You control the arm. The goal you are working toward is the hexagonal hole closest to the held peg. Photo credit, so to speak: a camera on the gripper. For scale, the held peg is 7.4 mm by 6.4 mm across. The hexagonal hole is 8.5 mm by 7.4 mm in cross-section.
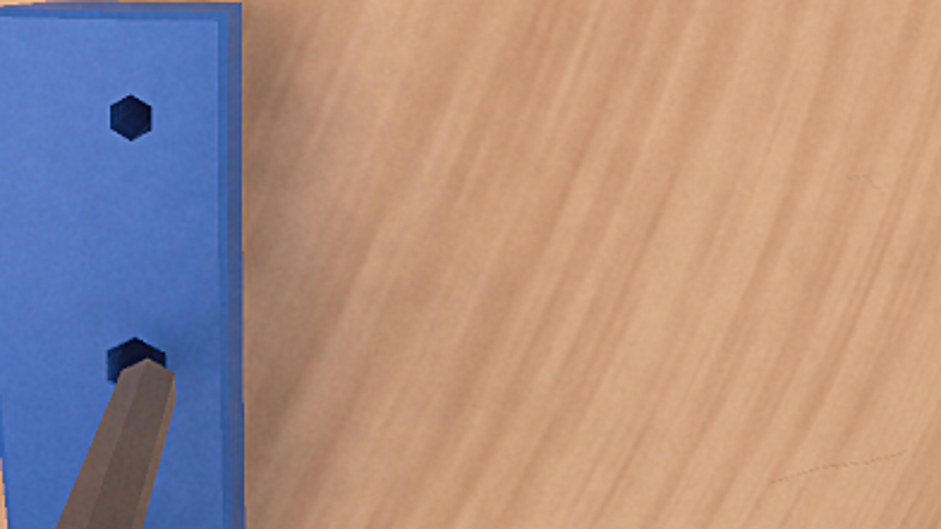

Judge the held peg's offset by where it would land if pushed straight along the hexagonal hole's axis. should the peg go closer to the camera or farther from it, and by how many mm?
farther from the camera, 1.8 mm
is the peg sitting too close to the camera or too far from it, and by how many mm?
too close to the camera, 1.8 mm
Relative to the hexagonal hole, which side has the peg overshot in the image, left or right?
Right
